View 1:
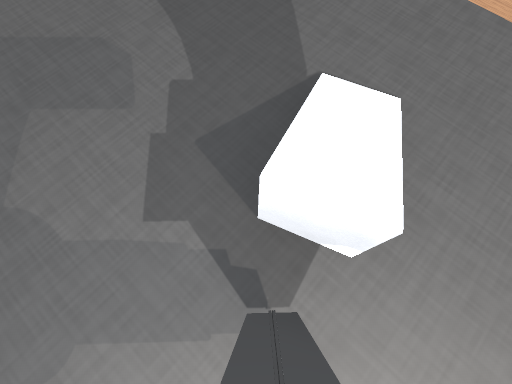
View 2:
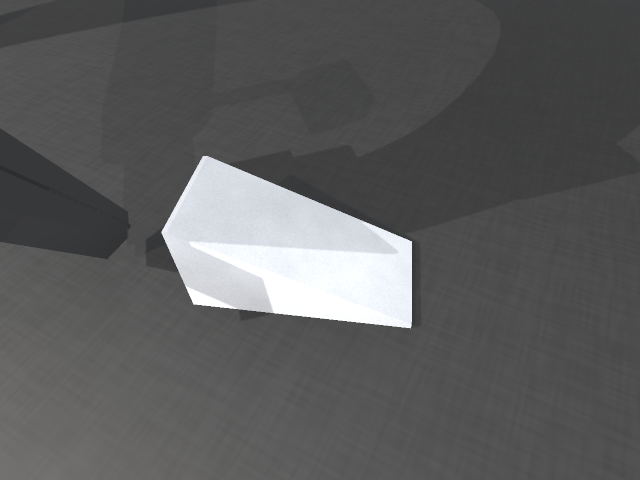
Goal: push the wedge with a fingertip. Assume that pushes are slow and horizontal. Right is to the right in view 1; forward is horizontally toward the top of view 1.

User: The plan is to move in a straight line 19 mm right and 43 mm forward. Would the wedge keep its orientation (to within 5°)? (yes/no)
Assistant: yes
